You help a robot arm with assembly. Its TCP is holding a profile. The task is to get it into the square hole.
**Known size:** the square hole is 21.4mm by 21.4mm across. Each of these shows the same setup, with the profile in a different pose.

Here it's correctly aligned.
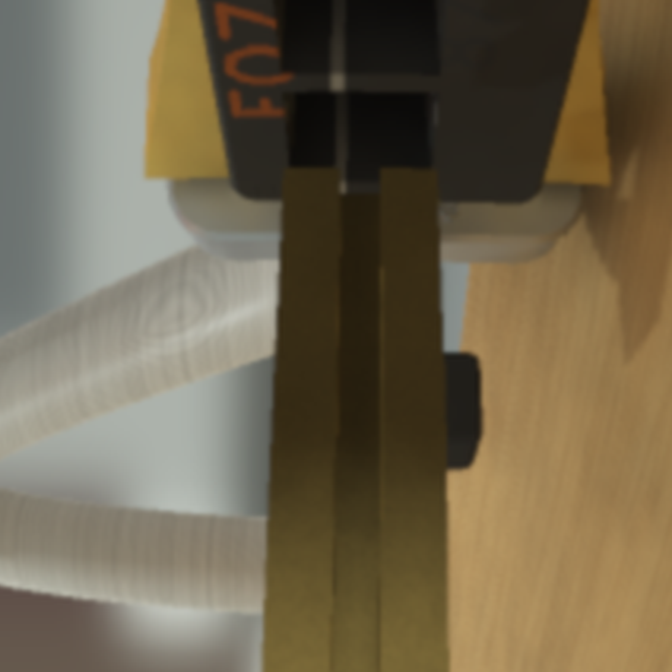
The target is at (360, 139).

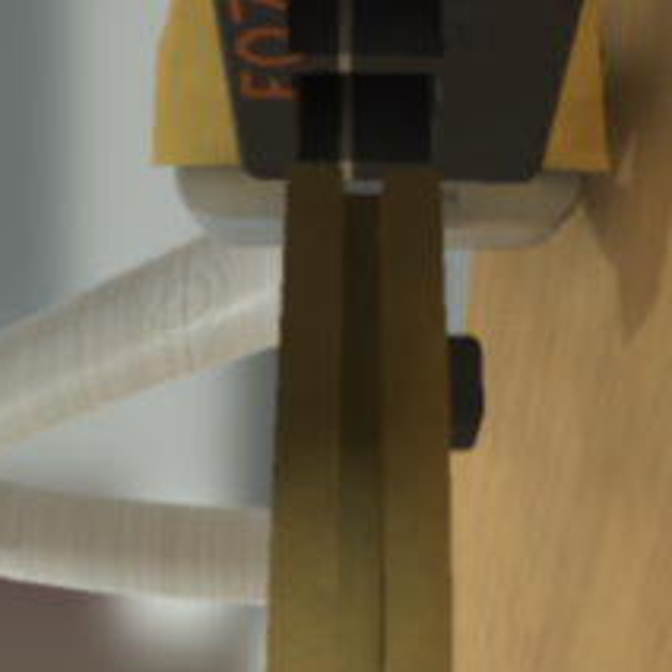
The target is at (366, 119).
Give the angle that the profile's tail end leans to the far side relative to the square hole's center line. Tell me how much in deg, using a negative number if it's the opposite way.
0.0
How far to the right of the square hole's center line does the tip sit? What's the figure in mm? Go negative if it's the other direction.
-0.9
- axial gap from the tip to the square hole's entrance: 18.7 mm

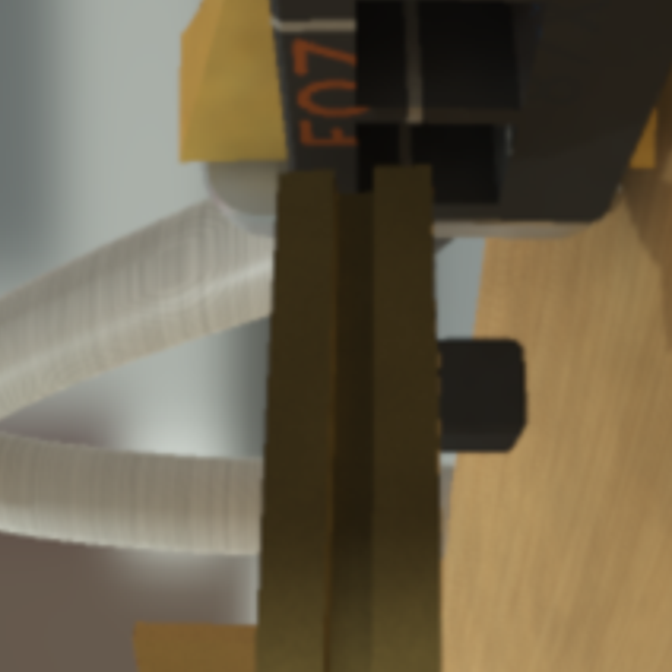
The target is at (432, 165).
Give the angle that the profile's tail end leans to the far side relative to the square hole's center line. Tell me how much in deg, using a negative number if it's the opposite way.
-5.0
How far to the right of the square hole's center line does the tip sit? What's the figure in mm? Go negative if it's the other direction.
-10.1
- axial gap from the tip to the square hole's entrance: 6.9 mm

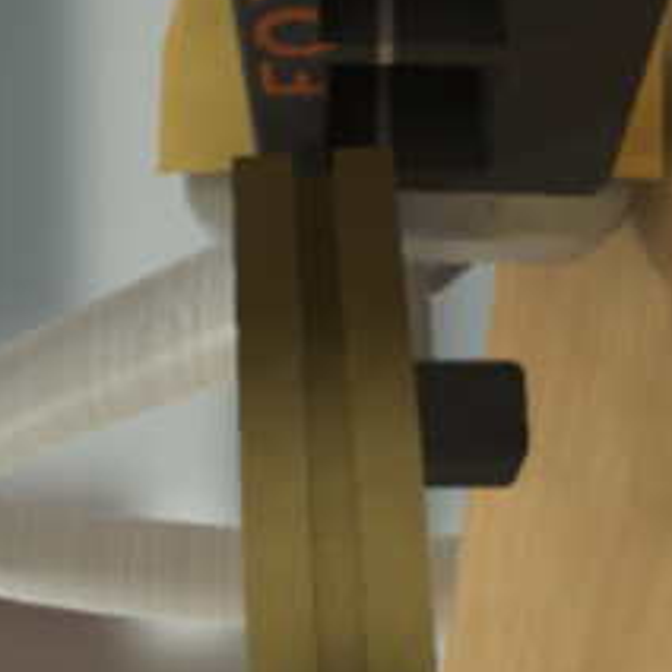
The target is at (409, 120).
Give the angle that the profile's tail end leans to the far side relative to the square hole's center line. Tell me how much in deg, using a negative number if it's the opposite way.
4.8
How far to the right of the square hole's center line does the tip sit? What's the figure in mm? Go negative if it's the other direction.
-12.3
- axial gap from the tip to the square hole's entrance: 4.0 mm

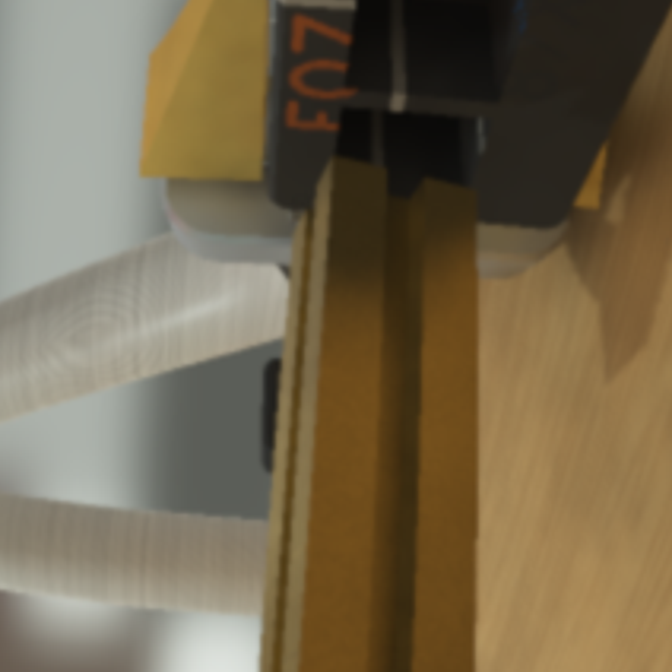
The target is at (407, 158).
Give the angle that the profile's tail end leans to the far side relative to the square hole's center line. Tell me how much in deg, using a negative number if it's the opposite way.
-0.3
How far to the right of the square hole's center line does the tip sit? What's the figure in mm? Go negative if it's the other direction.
-3.8
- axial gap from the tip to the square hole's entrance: 12.3 mm
